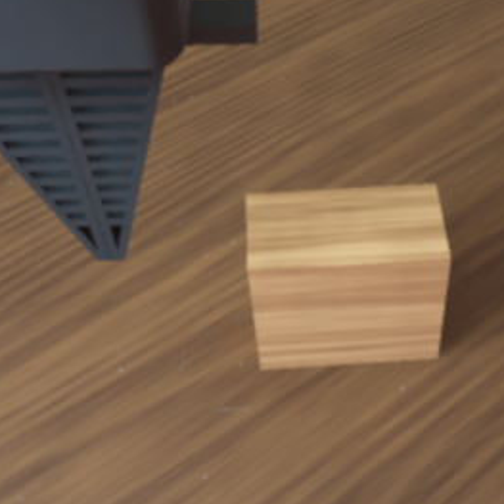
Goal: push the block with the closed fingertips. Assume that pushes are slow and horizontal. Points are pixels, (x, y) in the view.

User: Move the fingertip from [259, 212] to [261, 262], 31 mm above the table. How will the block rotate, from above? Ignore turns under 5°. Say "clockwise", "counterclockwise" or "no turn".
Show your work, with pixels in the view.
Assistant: In the view, it goes mostly down.
The center of mass is at [345, 279]. Projected to the push's height, it's at [345, 274].
The push's line passes left of the center of mass.
Pushing down, left of the center of mass, turns it counterclockwise.
Answer: counterclockwise
